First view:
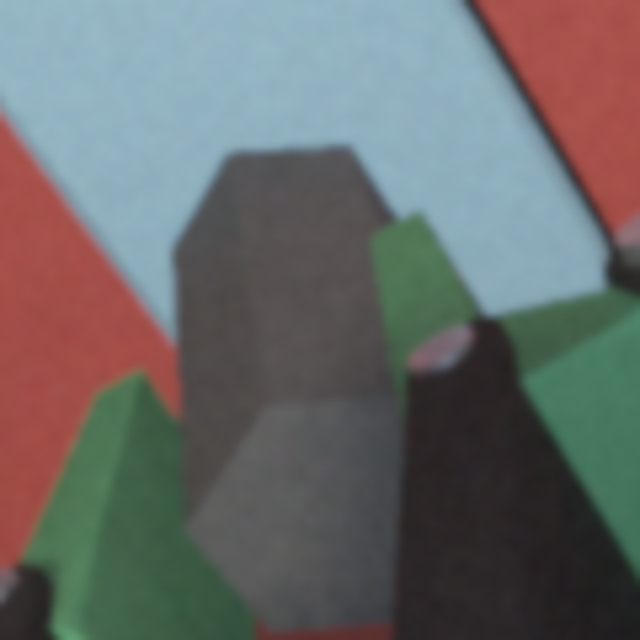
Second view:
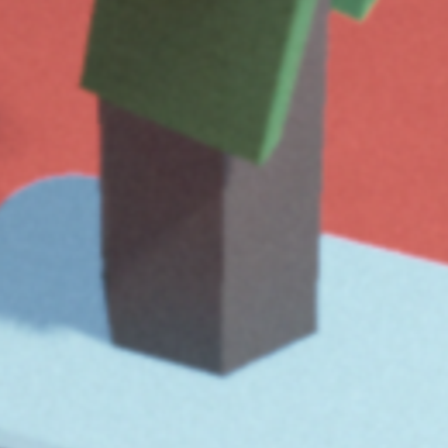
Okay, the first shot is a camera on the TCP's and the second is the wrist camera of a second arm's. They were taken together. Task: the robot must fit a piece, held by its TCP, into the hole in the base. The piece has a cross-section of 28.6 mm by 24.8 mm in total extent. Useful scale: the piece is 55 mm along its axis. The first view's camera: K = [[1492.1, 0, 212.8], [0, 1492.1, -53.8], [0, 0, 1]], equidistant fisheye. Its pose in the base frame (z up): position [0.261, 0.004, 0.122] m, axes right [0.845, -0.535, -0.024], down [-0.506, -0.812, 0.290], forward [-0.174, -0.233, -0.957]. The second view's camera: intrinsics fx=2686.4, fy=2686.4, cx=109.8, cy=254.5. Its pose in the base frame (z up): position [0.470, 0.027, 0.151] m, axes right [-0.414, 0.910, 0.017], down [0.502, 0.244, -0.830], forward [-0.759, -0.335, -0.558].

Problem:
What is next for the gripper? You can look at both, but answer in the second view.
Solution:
It's lined up and straight, so slide it straight in.
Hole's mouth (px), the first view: (291, 244)
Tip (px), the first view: (291, 245)
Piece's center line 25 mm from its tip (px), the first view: (314, 348)
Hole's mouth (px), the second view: (208, 302)
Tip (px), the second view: (207, 300)
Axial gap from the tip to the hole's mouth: 0.2 mm
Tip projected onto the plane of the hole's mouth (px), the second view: (207, 301)
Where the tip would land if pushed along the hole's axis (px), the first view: (291, 244)

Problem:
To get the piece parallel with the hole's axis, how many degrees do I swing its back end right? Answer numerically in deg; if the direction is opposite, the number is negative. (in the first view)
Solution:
0
